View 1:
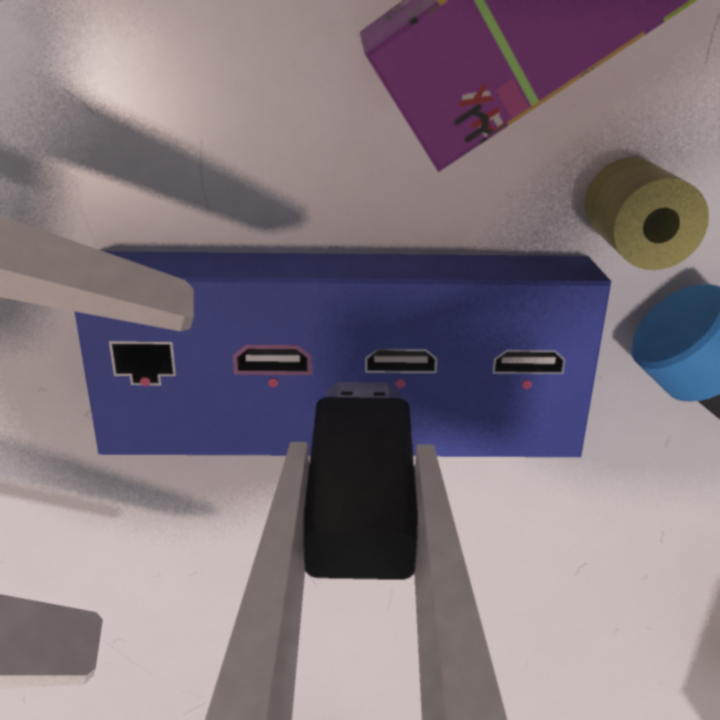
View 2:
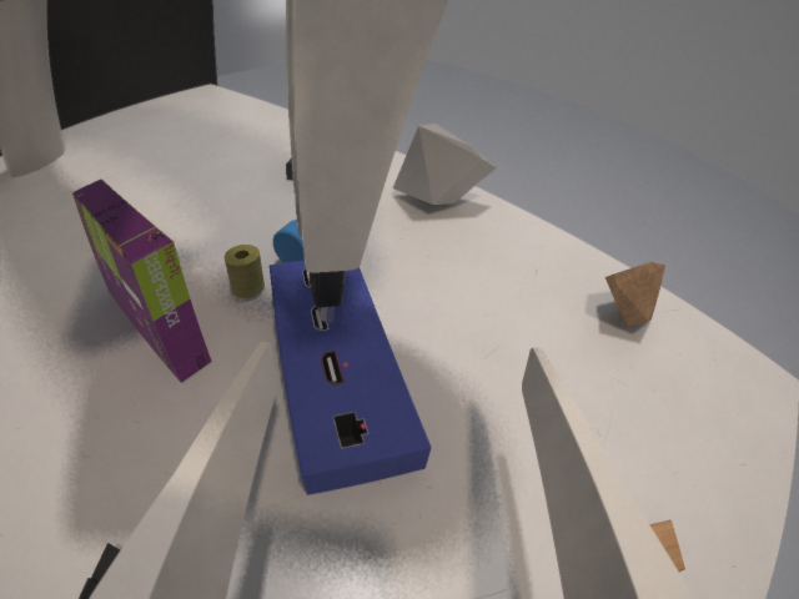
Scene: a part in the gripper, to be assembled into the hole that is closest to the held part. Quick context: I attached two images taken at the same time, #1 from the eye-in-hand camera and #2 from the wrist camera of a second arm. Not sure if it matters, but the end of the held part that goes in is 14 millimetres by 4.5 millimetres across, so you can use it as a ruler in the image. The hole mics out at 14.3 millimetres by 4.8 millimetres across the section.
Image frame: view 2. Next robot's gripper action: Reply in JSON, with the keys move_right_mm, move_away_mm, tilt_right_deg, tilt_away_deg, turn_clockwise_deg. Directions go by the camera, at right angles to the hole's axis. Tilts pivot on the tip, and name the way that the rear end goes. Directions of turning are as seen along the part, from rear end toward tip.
{"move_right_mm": -2.1, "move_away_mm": 7.9, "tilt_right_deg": -5, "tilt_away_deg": 1, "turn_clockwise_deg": 0}
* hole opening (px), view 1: (401, 361)
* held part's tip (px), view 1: (363, 391)
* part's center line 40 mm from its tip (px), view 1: (360, 538)
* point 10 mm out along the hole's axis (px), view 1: (404, 383)
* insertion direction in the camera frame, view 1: [-0.01, -0.44, 0.90]
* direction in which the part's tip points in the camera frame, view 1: [0.01, -0.51, 0.86]
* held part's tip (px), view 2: (323, 310)
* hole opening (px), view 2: (319, 317)
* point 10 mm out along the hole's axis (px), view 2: (317, 299)
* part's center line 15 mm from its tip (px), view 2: (325, 279)
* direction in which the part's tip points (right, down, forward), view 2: [-0.16, 0.74, 0.65]
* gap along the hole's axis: 11.3 mm
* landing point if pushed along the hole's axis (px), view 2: (325, 331)
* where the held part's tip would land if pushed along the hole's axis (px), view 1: (362, 365)
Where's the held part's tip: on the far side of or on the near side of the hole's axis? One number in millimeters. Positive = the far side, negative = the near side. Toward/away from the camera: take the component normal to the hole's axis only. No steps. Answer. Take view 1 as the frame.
+0.3
